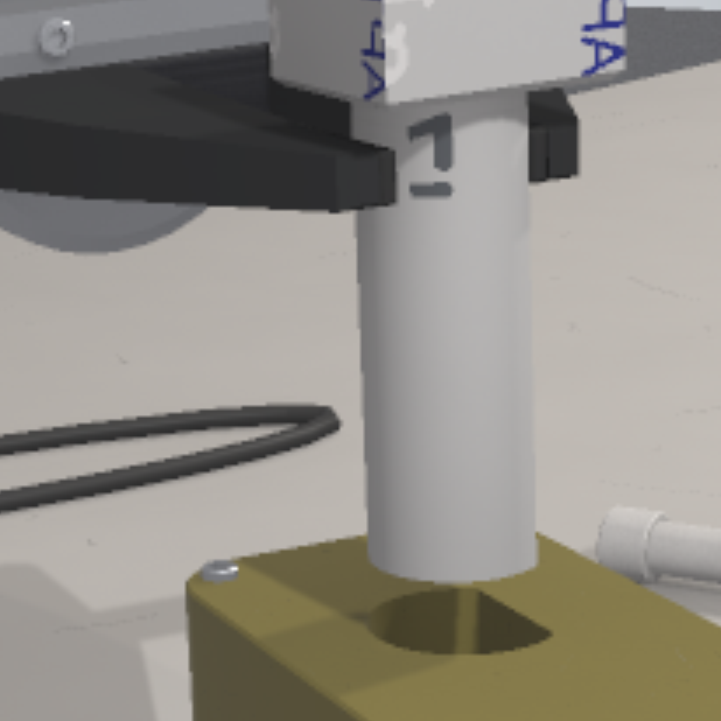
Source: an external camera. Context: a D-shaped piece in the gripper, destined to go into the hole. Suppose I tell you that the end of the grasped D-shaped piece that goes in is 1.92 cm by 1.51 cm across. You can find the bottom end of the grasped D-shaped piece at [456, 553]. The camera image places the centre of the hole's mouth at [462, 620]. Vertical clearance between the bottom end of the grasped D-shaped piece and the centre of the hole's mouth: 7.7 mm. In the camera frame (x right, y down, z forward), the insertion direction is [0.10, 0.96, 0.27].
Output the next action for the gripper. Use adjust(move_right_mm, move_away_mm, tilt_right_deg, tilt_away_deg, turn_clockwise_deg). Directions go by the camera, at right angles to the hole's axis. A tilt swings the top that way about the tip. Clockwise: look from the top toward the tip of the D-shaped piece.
adjust(0.5, -0.8, 0, 0, 0)

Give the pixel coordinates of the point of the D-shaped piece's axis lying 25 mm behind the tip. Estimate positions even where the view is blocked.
[449, 337]

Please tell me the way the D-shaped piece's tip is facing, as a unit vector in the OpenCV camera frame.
[0.10, 0.96, 0.27]

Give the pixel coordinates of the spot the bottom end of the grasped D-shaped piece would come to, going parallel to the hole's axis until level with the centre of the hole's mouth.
[457, 618]

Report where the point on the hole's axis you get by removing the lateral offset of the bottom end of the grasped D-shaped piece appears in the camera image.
[460, 556]

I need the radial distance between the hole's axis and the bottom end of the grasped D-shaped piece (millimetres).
0.9 mm
